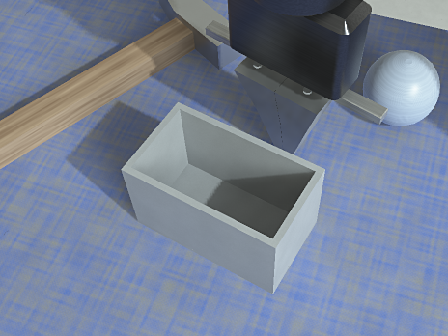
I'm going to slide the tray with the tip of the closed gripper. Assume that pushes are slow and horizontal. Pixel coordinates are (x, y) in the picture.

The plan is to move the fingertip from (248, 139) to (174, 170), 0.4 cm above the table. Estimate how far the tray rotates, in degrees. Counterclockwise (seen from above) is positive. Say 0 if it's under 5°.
29
